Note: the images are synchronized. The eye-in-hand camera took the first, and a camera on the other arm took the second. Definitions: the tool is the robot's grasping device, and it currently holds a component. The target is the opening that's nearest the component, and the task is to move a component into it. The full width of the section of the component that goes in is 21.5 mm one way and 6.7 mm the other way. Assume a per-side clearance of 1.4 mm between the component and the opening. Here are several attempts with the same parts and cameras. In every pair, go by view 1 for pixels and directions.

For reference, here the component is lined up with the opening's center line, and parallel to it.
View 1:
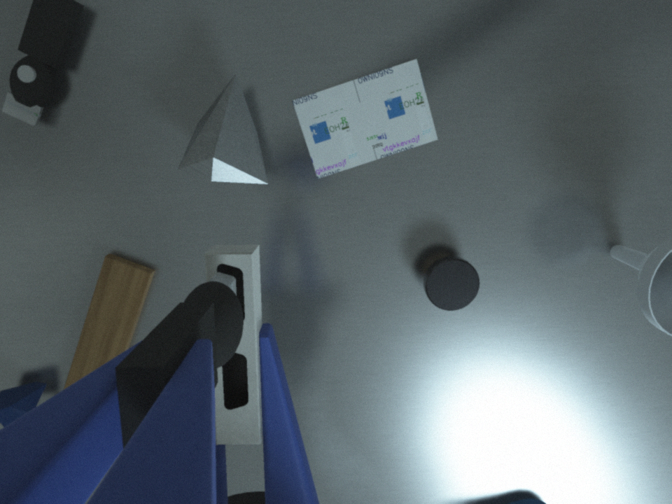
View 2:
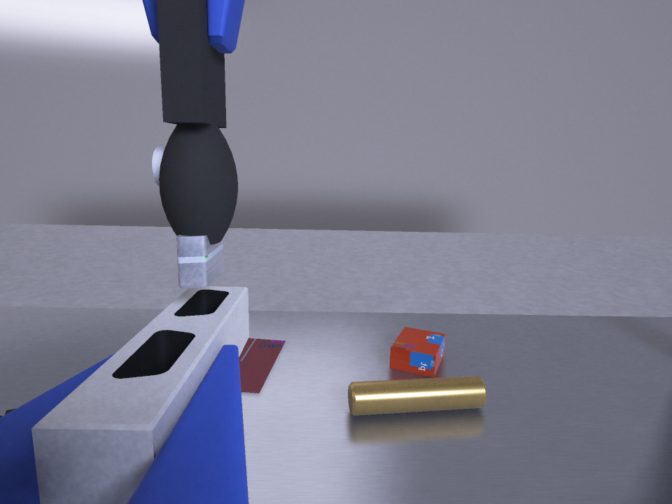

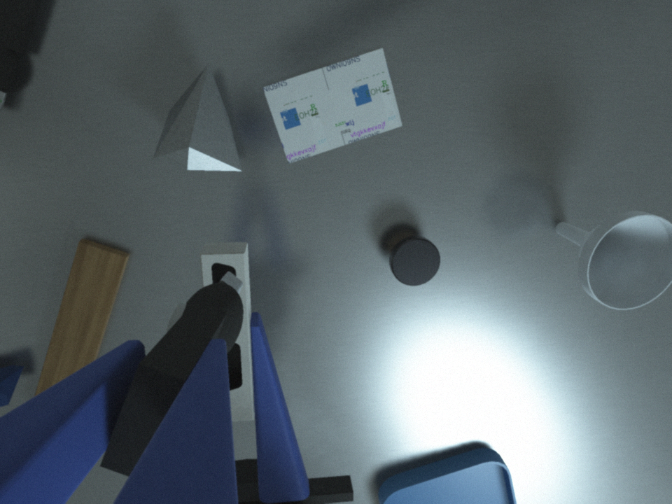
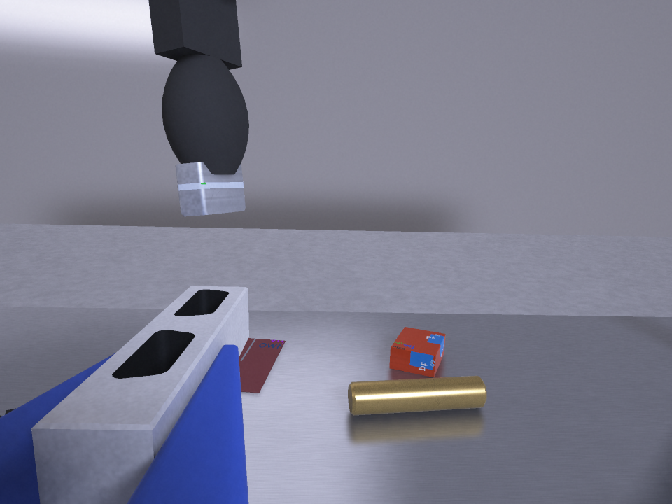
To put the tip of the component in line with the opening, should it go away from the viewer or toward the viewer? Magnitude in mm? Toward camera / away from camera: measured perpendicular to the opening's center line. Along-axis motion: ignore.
5.6 mm away
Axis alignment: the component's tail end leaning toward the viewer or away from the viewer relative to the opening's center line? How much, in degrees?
3° toward
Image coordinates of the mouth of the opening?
(225, 291)
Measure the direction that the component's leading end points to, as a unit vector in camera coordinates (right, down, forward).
[-0.02, -0.19, 0.98]
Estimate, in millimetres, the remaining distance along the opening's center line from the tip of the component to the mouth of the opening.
23.3 mm
